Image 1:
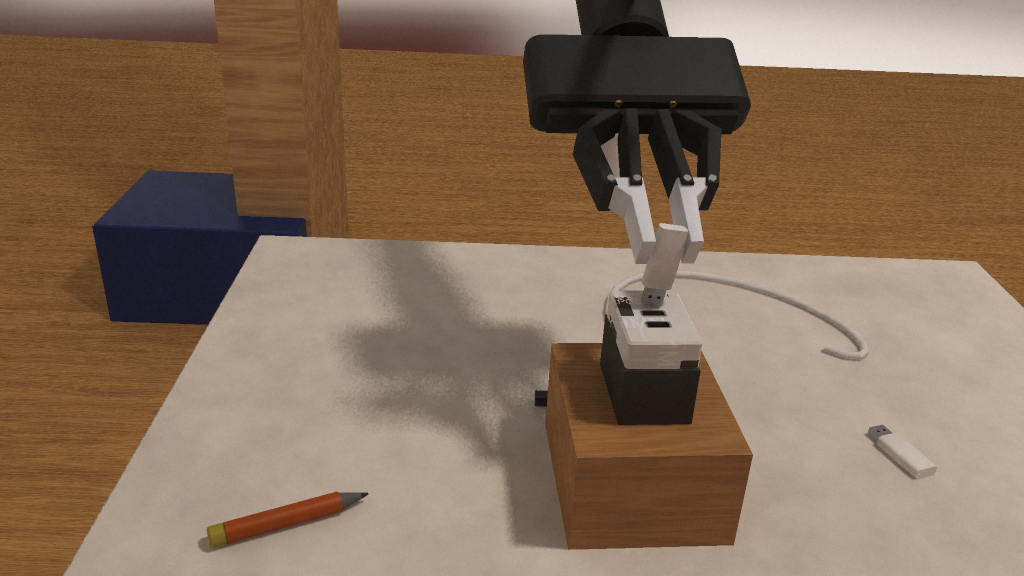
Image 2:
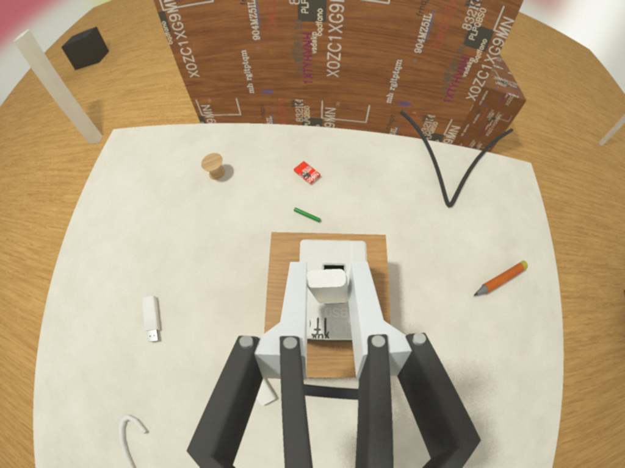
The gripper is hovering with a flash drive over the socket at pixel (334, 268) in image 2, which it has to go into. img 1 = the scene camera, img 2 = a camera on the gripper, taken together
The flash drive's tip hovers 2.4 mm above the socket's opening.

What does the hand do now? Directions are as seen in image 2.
Tilt the flash drive's rear end 8° right, pivoting on its bottom. Move the flash drive 19.7 mm up in the image. Then guide it straight in.
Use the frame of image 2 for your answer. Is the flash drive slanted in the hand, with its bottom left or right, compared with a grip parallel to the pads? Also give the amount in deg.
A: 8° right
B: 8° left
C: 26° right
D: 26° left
A
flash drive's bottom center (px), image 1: (650, 303)
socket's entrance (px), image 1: (658, 324)
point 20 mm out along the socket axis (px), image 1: (662, 293)
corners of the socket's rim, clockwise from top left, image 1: (646, 322), (668, 322), (670, 326), (648, 326)
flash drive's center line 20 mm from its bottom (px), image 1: (659, 273)
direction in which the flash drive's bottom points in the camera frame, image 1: [-0.19, 0.87, 0.46]
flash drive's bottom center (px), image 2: (334, 300)
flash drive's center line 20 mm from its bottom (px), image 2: (331, 293)
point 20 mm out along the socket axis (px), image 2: (336, 258)
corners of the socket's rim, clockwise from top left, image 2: (323, 264), (344, 265), (344, 273), (323, 272)
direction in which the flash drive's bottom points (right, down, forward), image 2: [0.14, 0.40, 0.90]
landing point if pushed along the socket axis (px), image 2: (334, 300)
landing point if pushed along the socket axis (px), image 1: (650, 307)
